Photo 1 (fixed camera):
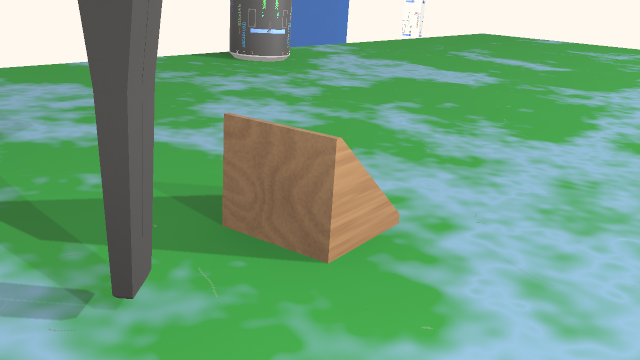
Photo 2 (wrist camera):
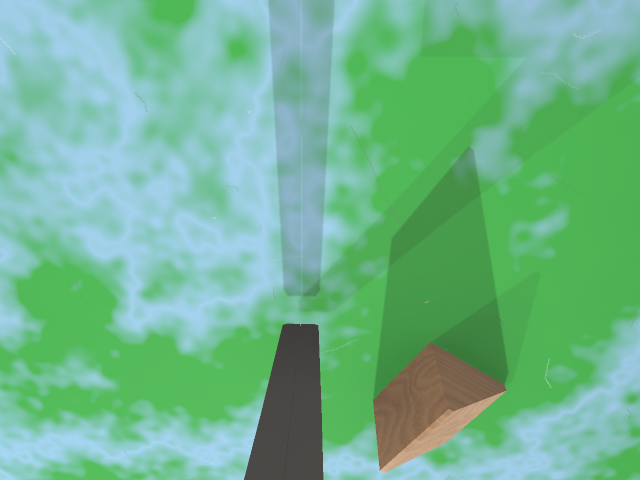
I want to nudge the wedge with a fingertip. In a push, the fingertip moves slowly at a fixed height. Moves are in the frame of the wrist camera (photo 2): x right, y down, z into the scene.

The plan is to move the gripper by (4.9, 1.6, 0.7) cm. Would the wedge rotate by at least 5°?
Yes.

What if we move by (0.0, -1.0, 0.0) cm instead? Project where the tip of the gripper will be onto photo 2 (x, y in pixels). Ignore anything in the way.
(300, 299)

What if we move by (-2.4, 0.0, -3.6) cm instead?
(210, 350)

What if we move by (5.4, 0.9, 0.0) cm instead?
(449, 352)

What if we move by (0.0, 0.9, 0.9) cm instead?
(301, 347)
